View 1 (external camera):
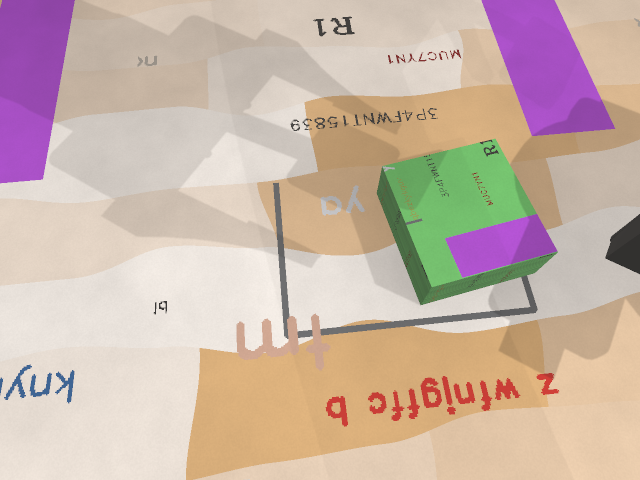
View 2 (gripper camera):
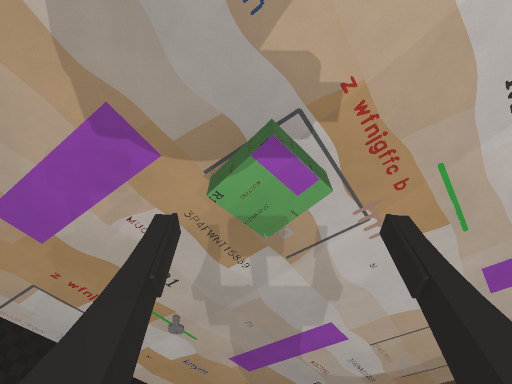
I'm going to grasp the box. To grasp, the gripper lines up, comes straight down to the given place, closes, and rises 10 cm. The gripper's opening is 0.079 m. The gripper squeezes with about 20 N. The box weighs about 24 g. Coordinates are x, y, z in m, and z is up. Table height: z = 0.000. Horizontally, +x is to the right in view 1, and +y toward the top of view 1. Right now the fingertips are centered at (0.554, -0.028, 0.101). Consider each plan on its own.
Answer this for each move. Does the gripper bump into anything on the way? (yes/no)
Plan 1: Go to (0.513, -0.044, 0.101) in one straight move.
no
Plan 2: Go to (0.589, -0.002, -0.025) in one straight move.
yes
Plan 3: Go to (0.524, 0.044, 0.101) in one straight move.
no
